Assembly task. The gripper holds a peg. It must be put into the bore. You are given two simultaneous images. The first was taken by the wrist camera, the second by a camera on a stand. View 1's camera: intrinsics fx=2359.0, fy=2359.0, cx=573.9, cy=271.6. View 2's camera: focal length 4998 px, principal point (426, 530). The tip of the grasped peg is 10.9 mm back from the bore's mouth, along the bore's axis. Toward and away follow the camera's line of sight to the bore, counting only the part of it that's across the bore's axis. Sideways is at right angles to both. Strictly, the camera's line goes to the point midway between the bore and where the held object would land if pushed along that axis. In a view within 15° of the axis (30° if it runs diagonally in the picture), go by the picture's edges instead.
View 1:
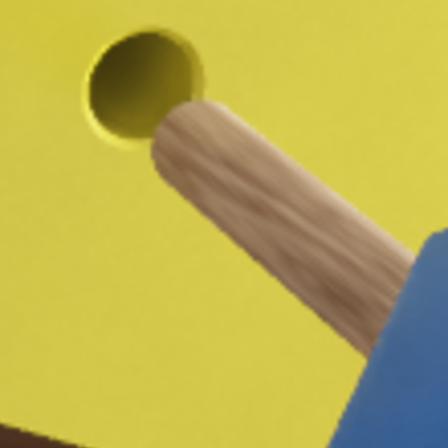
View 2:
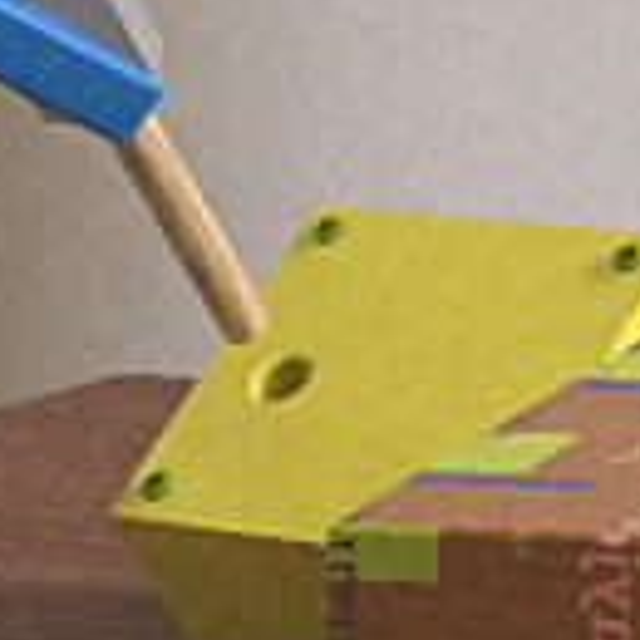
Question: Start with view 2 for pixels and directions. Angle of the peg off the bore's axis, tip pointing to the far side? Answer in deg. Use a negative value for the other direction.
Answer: 0
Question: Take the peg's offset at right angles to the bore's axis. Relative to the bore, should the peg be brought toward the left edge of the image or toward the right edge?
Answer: It should be brought toward the right edge.
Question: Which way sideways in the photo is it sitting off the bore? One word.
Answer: left
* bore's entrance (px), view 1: (144, 89)
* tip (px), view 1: (196, 145)
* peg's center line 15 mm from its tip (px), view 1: (286, 220)
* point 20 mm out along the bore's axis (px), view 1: (256, 180)
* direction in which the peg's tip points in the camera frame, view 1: [-0.52, -0.37, 0.77]
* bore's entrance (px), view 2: (282, 376)
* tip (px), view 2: (246, 326)
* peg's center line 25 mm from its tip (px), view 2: (171, 197)
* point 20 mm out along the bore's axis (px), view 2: (223, 276)
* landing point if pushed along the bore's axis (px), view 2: (278, 380)
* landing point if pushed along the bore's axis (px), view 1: (138, 97)
